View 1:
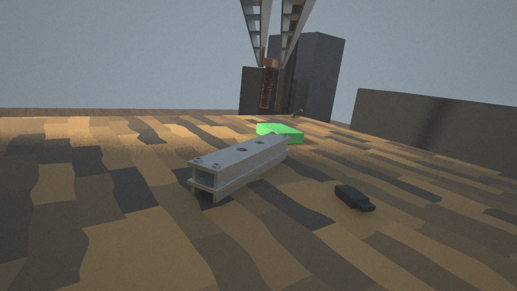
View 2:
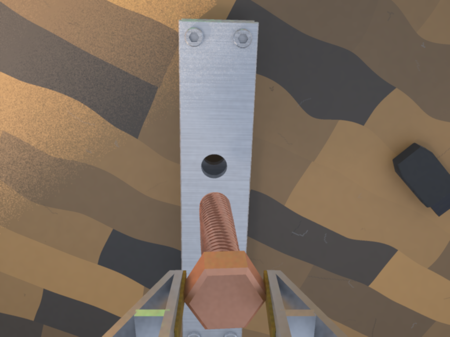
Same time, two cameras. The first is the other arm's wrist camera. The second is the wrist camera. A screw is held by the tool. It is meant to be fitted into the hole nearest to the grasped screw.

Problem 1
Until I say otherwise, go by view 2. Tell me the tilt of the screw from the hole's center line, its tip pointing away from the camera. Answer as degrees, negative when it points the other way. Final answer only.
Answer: 0.7

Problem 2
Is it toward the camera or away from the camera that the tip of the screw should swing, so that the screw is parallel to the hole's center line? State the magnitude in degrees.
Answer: 0.7° toward

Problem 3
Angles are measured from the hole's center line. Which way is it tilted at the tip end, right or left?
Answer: left

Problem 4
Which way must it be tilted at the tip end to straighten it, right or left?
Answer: right
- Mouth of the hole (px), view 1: (259, 142)
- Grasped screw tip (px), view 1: (263, 107)
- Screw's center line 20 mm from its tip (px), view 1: (267, 87)
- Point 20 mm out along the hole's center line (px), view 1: (261, 123)
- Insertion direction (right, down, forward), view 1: [-0.11, 0.96, 0.27]
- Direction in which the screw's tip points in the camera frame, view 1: [-0.16, 0.95, 0.28]
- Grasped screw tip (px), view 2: (214, 205)
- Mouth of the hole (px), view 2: (214, 166)
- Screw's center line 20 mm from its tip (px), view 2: (218, 237)
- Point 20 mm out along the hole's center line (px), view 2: (214, 186)
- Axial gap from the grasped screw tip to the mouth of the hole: 36.5 mm
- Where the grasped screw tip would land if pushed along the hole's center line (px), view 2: (214, 164)
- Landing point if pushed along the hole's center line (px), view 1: (259, 142)
